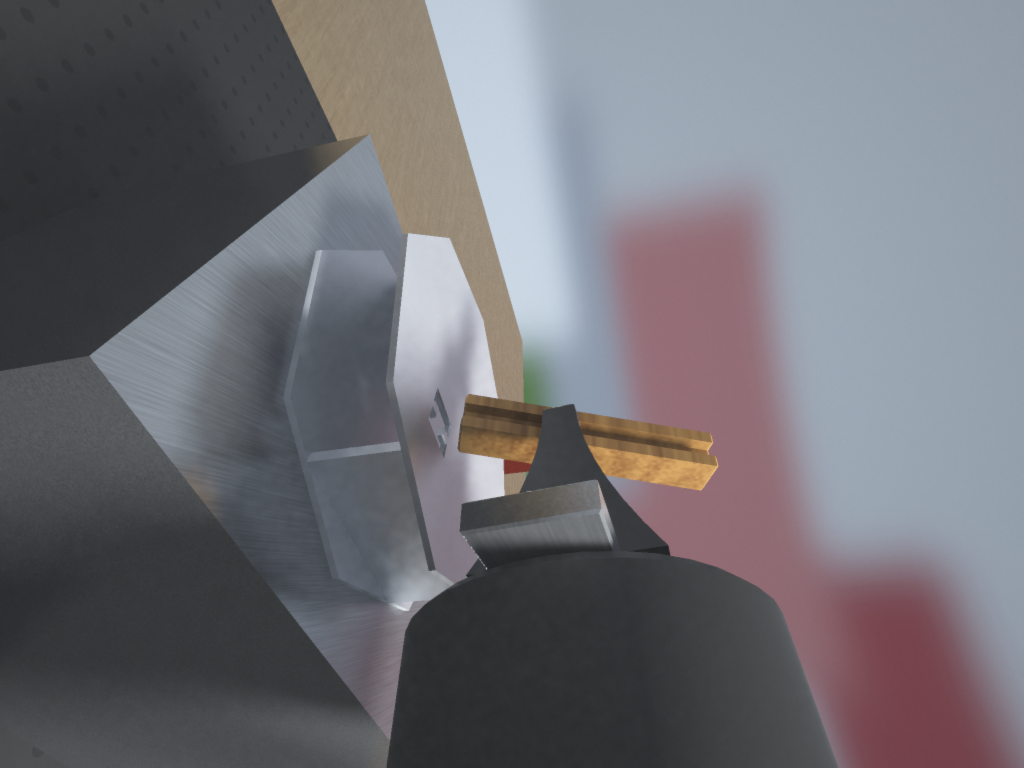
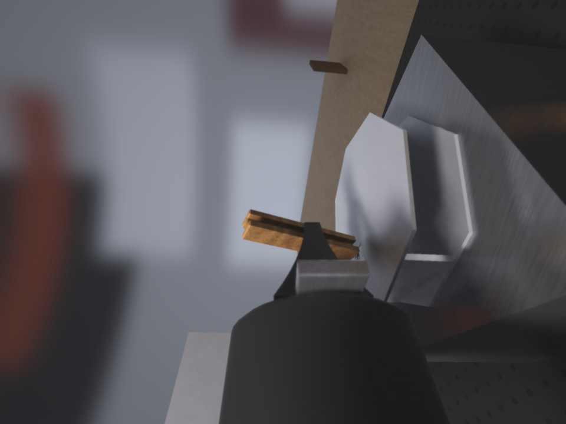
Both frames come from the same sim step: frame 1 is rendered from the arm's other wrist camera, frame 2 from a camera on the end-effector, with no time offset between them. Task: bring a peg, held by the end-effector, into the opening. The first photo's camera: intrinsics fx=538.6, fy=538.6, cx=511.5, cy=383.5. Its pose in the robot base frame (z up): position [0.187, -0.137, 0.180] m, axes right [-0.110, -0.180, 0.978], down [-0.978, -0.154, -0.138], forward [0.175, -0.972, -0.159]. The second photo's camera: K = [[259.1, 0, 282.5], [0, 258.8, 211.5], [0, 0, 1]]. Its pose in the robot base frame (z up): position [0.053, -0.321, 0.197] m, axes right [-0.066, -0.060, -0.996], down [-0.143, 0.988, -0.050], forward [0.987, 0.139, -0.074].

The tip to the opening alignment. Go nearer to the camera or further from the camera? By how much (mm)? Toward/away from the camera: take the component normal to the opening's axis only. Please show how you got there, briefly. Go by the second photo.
The second photo: tip at (352, 249), opening at (358, 256)
The first photo: tip at (461, 422), opening at (440, 422)
Let g be the gap along the axis, d the offset away from the second photo's camera, and s the offset downward in the second photo
s ≈ -4.0 mm
In the second photo it looks 3.8 mm out along the axis: 0.93 g + 0.35 d = 3.8
In the first photo it looks 0.8 mm across the axis (down is positive): -0.99 d + 0.16 s = 0.8
Solving: g = 4.6 mm, d = -1.5 mm
=> Further, 1.5 mm
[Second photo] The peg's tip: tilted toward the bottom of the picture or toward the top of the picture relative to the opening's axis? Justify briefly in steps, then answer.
Tip at (352, 249)
50 mm back along its center line: (278, 231)
If it were straight, that would be at (271, 246)
The difference has a component of 13.5 px toward the top of the picture
At about 1.75 px/mm, that's 13.5 / 1.75 = 7.7 mm
Its back end leans asin(7.7 / 50) = 9° that way, so its tip points toward the bottom of the picture
=> Down
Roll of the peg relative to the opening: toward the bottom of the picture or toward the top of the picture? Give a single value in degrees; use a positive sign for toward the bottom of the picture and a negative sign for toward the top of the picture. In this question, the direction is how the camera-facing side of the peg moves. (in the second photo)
-9
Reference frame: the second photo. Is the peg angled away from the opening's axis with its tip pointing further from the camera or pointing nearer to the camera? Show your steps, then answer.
If it were straight, the peg would be seen about 71° from end-on
It's seen about 53° from end-on
Its back end leans 71 - 53 = 18° nearer to the camera, so its tip points further from the camera
=> Further
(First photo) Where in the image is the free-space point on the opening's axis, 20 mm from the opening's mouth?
(514, 412)
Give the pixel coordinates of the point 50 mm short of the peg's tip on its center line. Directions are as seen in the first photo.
(640, 451)
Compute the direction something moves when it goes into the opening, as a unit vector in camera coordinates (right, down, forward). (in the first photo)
[-0.98, 0.14, 0.16]
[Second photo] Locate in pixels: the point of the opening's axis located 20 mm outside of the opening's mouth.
(327, 255)
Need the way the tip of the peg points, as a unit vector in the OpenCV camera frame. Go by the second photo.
[0.90, 0.24, 0.36]
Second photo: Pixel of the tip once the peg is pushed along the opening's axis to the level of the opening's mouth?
(359, 249)
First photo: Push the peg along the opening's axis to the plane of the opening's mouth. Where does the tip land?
(445, 424)
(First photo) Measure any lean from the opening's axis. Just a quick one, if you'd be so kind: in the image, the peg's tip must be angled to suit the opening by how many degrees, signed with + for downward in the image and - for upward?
+17°
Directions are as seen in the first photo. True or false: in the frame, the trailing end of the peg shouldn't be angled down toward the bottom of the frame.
True
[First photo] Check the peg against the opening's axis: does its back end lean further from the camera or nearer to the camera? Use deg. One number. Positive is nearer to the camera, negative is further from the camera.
-12
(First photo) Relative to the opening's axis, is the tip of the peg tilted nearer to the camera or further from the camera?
Nearer
